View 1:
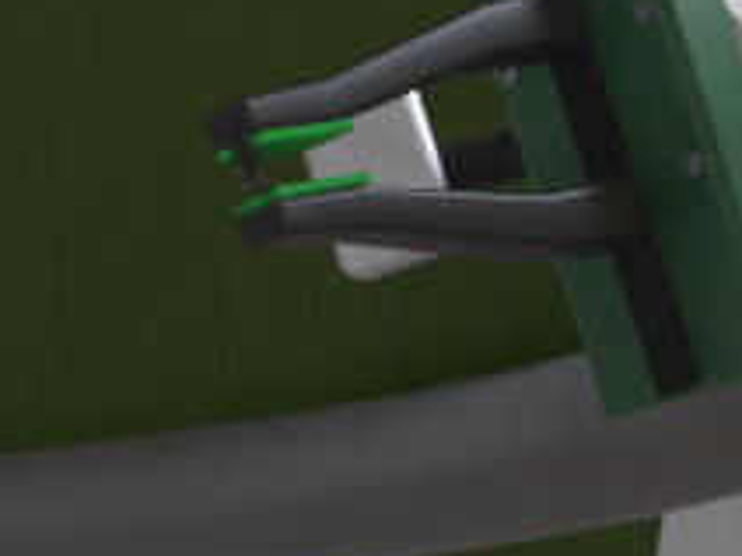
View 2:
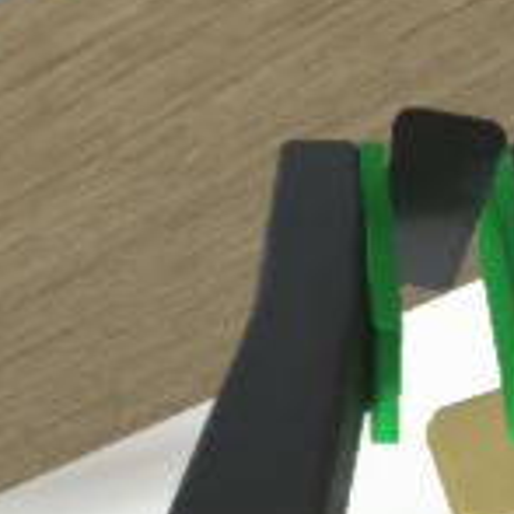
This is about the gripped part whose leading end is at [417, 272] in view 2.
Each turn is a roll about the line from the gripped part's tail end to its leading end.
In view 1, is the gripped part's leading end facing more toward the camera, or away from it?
toward

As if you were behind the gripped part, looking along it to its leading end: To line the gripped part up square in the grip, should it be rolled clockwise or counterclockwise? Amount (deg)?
counterclockwise, 11°

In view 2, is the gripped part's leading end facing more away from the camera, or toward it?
away
